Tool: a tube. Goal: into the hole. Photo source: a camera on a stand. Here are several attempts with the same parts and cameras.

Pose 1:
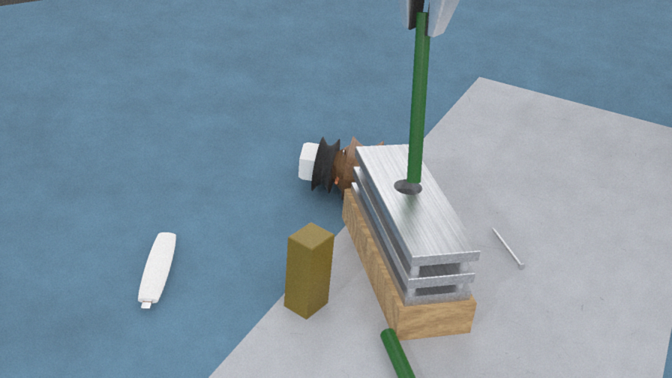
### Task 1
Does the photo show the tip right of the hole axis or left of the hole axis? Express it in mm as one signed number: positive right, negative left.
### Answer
3
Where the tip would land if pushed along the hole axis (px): x=412, y=186
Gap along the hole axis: 4 mm

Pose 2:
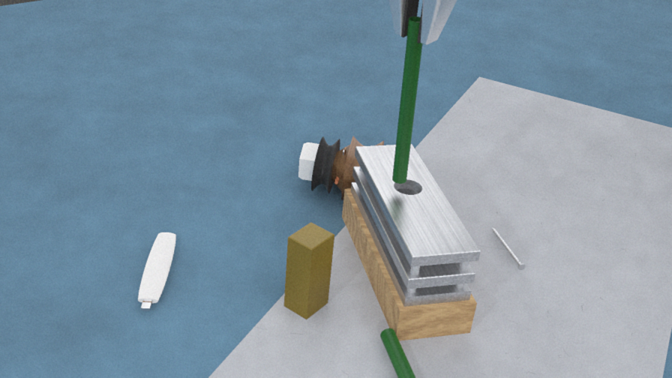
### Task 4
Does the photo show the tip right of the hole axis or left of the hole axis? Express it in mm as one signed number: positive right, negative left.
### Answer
-6
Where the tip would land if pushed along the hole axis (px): x=397, y=189
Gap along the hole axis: 8 mm

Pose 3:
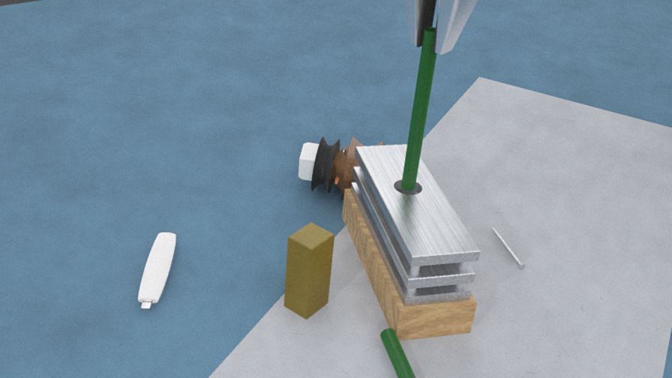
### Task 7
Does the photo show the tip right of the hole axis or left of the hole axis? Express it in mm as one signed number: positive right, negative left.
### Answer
0
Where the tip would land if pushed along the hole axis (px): x=408, y=187
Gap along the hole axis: 0 mm

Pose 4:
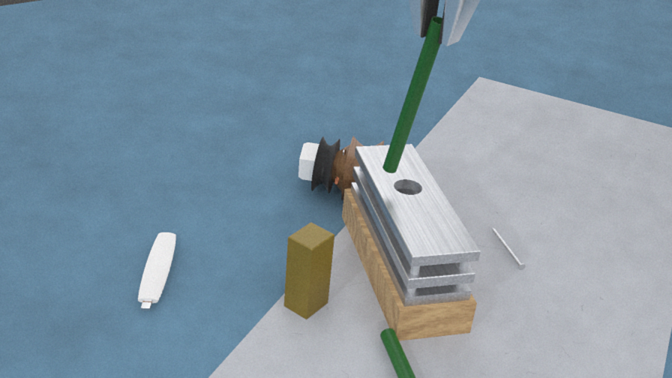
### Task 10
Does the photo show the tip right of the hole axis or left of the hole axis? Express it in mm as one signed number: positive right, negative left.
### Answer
-13
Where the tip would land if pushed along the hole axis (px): x=387, y=185
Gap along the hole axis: 13 mm
